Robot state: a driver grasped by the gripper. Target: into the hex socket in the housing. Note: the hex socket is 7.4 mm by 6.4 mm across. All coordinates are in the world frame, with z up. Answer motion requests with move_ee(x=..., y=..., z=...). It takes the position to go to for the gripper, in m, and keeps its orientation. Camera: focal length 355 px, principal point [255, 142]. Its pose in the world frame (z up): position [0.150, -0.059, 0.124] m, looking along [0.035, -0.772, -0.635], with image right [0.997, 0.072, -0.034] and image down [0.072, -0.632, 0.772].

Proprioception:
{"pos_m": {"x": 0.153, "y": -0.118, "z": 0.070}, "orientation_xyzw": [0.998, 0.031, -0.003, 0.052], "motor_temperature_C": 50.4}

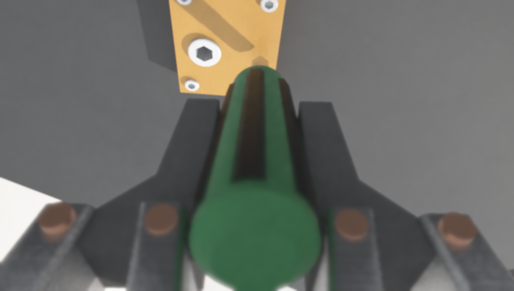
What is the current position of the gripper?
{"x": 0.153, "y": -0.118, "z": 0.070}
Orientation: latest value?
[0.998, 0.031, -0.003, 0.052]
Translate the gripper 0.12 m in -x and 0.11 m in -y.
move_ee(x=0.033, y=-0.228, z=0.070)
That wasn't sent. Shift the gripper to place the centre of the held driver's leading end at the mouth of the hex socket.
move_ee(x=0.131, y=-0.117, z=0.068)
